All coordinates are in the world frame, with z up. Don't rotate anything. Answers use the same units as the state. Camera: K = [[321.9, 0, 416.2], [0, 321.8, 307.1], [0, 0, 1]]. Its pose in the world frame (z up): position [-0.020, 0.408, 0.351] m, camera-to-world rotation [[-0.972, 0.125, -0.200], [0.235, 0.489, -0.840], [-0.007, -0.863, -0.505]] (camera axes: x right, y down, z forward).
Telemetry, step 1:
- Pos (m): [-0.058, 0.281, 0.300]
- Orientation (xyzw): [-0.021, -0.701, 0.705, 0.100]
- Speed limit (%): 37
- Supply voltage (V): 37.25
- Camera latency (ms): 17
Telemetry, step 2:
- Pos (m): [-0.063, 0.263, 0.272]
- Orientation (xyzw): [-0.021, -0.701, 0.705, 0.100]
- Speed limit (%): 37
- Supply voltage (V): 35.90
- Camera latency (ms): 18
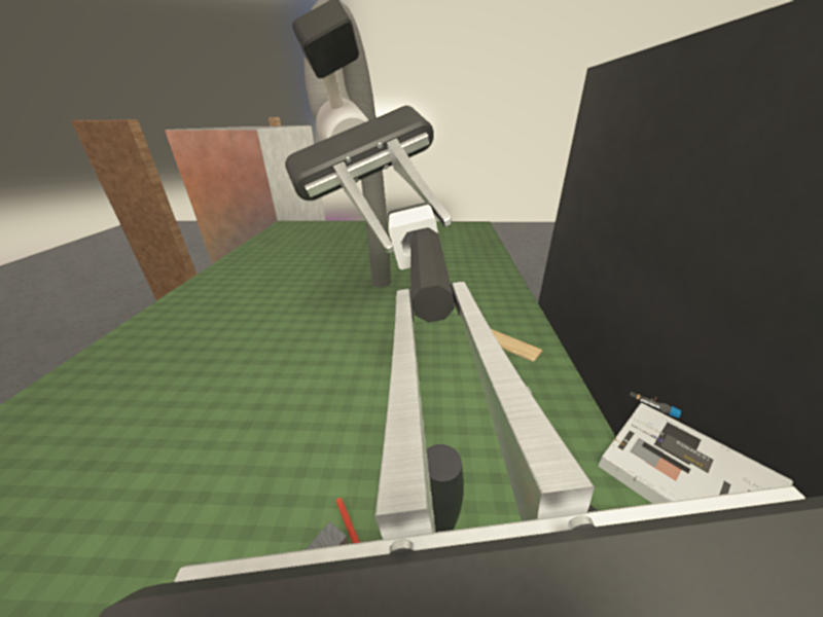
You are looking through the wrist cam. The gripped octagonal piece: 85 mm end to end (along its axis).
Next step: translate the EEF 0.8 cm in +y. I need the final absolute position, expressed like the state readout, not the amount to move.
[-0.063, 0.271, 0.272]

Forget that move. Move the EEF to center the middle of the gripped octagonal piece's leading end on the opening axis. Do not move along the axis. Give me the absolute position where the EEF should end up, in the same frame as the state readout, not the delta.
[-0.057, 0.262, 0.266]
